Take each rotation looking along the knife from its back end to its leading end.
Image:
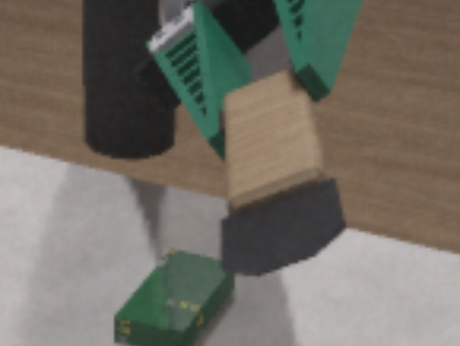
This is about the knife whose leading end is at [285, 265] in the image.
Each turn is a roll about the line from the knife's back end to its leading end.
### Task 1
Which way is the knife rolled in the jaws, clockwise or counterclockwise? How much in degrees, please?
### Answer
counterclockwise, 17 degrees
